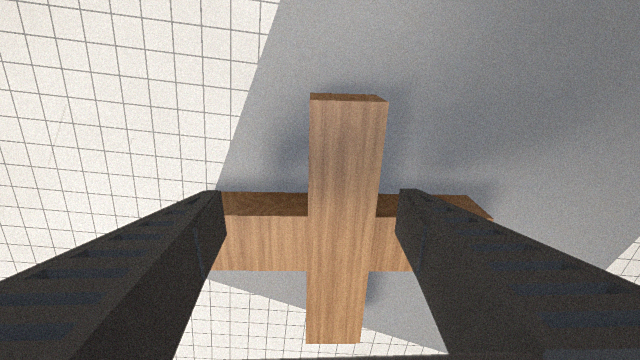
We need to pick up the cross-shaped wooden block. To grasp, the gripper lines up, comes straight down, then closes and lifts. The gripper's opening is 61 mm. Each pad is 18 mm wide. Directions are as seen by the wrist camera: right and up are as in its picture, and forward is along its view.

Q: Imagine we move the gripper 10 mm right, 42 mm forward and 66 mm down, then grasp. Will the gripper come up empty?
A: No

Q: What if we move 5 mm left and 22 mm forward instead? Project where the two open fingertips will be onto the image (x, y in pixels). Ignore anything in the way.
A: [229, 207] and [371, 205]

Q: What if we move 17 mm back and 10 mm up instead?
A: [205, 184] and [411, 182]
